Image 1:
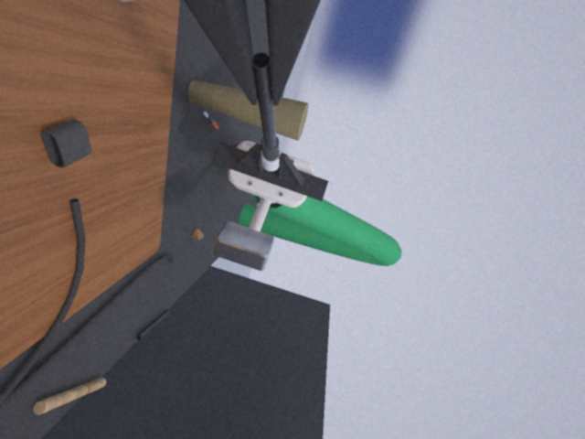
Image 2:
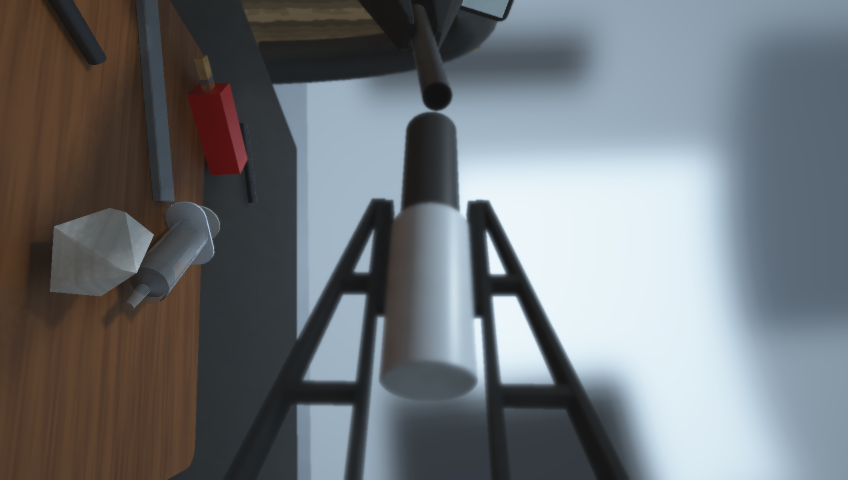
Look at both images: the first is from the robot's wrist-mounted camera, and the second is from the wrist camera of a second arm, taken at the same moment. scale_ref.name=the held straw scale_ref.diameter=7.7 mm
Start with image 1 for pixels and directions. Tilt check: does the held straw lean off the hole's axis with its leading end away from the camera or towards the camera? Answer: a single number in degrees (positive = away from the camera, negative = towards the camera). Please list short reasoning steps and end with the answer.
Leading end at [270, 143]
50 mm back along its center line: [264, 93]
If it were straight, that would be at [269, 112]
The difference has a component of 19.9 px away from the camera
At about 2.11 px/mm, that's 19.9 / 2.11 = 9.4 mm
Its back end leans asin(9.4 / 50) = 11° that way, so its leading end points towards the camera
Answer: -11

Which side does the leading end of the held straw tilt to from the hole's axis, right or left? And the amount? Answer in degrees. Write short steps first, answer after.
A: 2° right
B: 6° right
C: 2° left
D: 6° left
Leading end at [270, 143]
50 mm back along its center line: [264, 93]
If it were straight, that would be at [269, 112]
The difference has a component of 4.0 px left
At about 2.14 px/mm, that's 4.0 / 2.14 = 1.9 mm
Its back end leans asin(1.9 / 50) = 2° that way, so its leading end points right
Answer: A

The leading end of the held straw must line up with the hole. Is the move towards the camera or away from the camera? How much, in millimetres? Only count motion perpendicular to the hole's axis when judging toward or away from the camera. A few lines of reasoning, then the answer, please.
Image 1: leading end at [270, 143], hole at [270, 142]
Image 2: leading end at [437, 96], hole at [431, 132]
Let g be the gap along the axis, d the offset away from image 1's camera, and s the offset to the right in image 1
s ≈ 0.1 mm
In image 1 it looks -0.7 mm out along the axis: 0.28 g + 0.96 d = -0.7
In image 2 it looks 8.8 mm out along the axis: 0.61 g - 0.74 d - 0.29 s = 8.8
Solving: g = 10.0 mm, d = -3.7 mm
Answer: Away, 3.7 mm
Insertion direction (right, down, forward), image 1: [-0.07, 0.03, 1.00]
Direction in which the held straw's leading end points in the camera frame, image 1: [-0.02, 0.21, 0.98]
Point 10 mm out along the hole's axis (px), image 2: [431, 108]
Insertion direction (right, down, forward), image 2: [-0.02, 0.77, -0.63]
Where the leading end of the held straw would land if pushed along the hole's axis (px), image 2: [437, 120]
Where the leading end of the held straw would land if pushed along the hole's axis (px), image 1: [270, 147]

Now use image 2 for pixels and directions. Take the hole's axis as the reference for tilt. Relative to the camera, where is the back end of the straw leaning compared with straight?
Away from the camera

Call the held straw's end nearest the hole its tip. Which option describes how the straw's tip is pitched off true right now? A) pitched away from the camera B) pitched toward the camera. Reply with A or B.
B
